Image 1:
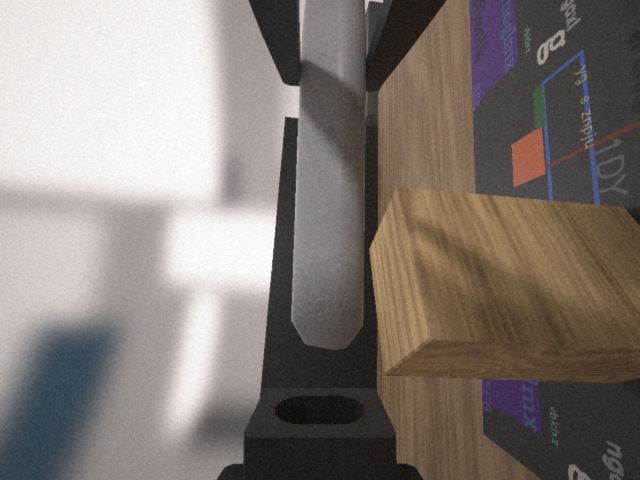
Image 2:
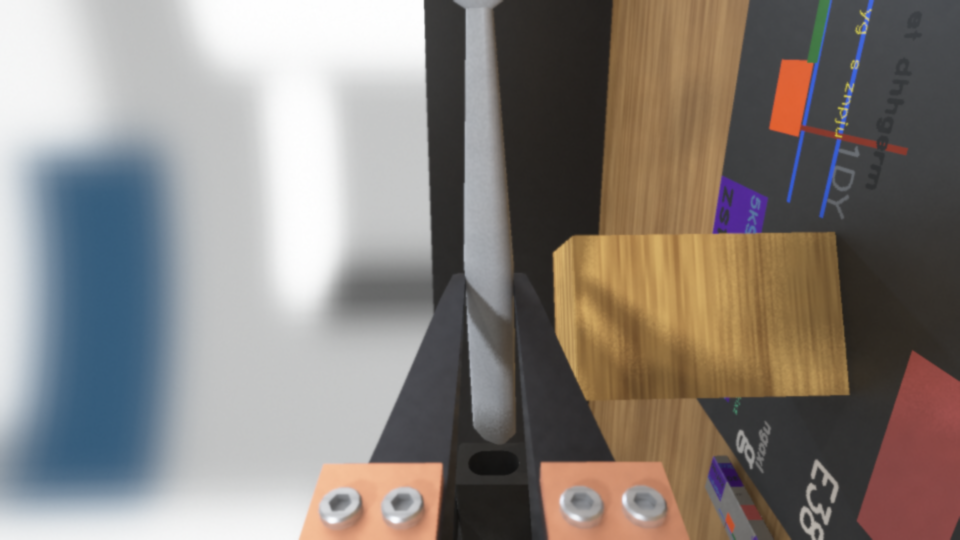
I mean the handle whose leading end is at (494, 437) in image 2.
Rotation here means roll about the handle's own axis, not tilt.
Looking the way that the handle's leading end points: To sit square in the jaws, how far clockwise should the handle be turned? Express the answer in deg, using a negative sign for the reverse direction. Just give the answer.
-31
